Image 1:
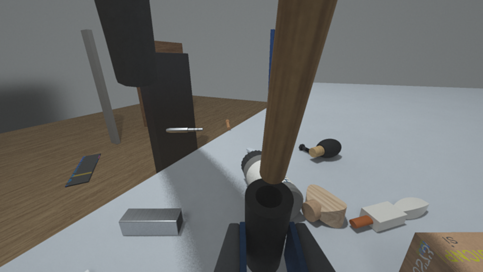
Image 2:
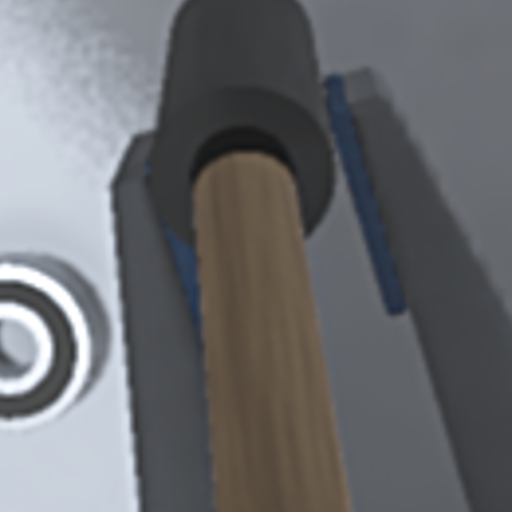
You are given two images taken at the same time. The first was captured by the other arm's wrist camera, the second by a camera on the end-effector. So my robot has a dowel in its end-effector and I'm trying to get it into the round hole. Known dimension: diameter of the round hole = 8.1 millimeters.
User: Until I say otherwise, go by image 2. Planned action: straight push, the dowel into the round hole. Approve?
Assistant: Not yet. Swing the dowel's tail end 3° to the left and 12° nearer to the camera, pivoting on its tip. Shift the dowel 2 mm further from the camera. Then slide it straight in.
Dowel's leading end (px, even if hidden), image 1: [272, 174]
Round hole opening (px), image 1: [268, 196]
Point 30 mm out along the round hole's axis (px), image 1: [279, 103]
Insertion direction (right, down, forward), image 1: [0.02, 0.83, 0.55]
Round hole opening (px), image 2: [242, 175]
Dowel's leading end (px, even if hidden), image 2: [243, 190]
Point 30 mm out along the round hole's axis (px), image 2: [243, 355]
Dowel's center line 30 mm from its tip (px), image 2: [280, 484]
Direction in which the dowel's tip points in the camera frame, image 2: [-0.01, -0.46, 0.89]
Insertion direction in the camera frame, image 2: [0.06, -0.27, 0.96]
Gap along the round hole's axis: 8 mm
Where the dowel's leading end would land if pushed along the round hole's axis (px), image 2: [243, 154]
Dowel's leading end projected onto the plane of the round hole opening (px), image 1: [270, 191]
